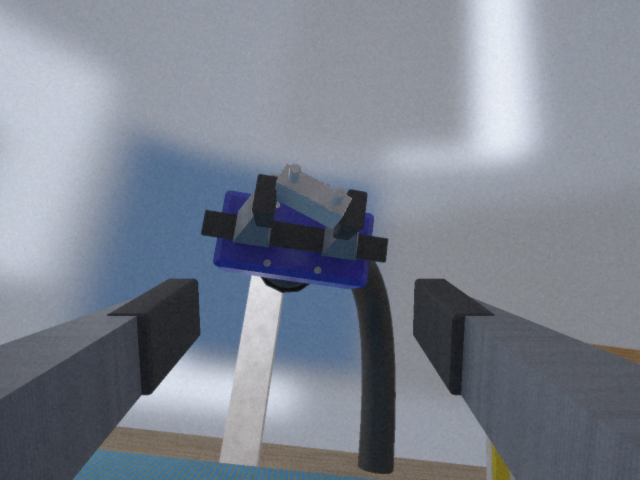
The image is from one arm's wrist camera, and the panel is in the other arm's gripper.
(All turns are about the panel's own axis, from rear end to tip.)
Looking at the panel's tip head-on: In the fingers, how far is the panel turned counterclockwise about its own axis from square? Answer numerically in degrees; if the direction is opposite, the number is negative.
-19

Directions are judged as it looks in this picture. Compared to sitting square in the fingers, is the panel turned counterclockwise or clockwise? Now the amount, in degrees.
clockwise, 19°
